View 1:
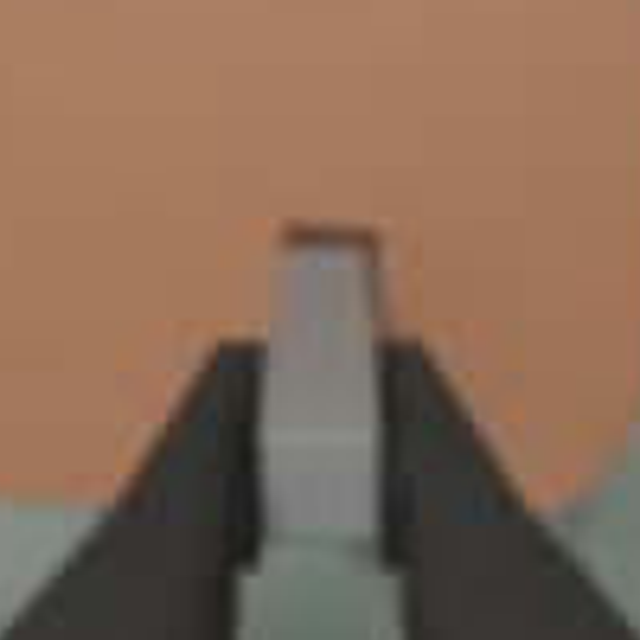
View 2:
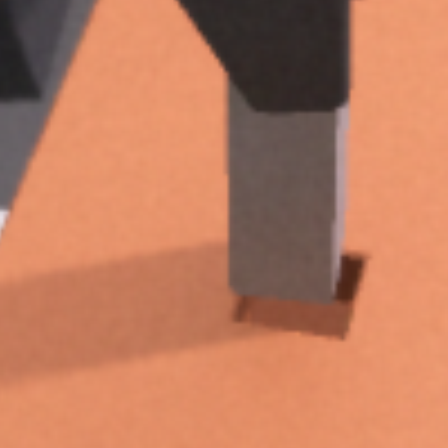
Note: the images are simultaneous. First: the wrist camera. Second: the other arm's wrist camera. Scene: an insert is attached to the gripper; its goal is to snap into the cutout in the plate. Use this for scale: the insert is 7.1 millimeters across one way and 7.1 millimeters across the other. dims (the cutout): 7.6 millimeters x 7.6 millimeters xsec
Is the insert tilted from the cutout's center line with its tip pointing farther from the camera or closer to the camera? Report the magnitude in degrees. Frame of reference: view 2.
0 deg

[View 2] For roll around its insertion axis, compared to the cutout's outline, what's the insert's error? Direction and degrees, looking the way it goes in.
Counterclockwise 5°

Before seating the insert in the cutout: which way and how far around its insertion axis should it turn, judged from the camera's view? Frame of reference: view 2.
clockwise 5°

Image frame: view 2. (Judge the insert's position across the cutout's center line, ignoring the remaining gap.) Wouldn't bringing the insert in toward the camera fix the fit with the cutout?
Yes

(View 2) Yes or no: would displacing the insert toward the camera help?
Yes
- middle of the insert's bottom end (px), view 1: (319, 291)
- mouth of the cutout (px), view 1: (328, 274)
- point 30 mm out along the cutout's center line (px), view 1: (330, 425)
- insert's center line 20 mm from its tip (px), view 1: (319, 386)
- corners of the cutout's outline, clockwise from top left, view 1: (284, 225), (379, 233), (370, 323), (277, 315)
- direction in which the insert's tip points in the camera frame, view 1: [0.00, -0.21, 0.98]
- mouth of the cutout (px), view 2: (299, 286)
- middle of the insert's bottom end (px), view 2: (288, 264)
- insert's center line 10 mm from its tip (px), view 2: (288, 164)
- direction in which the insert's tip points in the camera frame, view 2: [0.03, 0.70, 0.71]
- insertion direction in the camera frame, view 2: [0.04, 0.70, 0.71]
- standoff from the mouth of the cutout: 0.001 m
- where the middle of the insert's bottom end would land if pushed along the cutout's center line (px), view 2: (288, 278)
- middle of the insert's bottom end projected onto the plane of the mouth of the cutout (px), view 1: (319, 285)

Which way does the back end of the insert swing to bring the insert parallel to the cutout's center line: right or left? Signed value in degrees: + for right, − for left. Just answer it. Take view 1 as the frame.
0
